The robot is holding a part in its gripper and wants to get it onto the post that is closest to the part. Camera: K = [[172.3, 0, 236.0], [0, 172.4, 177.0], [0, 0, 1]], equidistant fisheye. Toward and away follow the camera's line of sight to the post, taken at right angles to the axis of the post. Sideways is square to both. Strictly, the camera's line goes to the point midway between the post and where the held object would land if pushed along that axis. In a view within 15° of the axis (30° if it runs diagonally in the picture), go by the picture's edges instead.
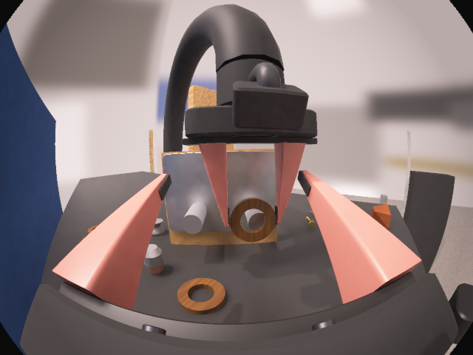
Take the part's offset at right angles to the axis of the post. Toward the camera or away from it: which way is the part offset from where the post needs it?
Toward
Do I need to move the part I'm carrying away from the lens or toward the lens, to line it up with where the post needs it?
I need to move it away from the lens.
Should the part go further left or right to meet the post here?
right
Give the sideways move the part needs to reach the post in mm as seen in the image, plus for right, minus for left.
+5.2 mm
